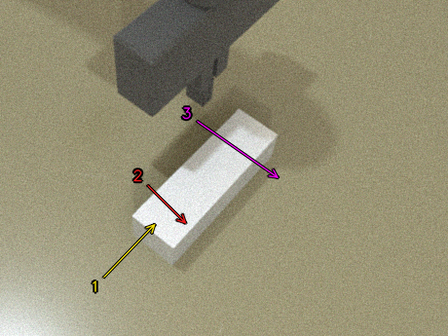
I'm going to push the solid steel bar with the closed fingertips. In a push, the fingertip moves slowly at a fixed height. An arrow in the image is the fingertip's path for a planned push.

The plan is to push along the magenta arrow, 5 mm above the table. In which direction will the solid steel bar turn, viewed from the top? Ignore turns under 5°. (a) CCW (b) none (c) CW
c
